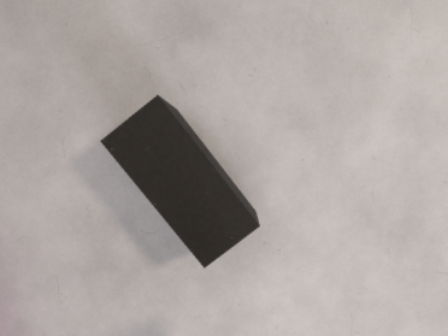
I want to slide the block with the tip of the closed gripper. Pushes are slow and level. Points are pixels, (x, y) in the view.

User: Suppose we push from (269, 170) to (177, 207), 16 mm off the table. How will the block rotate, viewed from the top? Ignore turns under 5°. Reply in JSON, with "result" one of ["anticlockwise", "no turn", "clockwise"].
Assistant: {"result": "clockwise"}
